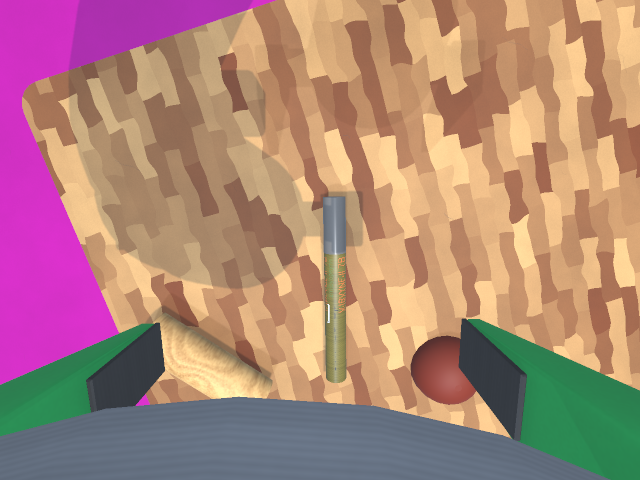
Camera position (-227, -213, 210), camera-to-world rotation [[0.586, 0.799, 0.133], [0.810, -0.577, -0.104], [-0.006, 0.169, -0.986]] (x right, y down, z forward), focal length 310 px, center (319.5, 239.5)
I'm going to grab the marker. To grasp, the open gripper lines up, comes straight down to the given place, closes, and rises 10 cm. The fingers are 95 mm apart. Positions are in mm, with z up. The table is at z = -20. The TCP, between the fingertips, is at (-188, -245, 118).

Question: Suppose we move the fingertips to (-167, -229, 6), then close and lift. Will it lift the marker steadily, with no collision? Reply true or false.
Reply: false

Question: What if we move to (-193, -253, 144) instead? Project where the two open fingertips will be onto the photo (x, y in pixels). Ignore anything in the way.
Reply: (71, 404) and (470, 399)

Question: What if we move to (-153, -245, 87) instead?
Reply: (252, 372) and (471, 369)

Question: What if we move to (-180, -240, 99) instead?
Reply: (211, 330) and (462, 327)

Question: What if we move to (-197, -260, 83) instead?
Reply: (165, 308) and (384, 305)
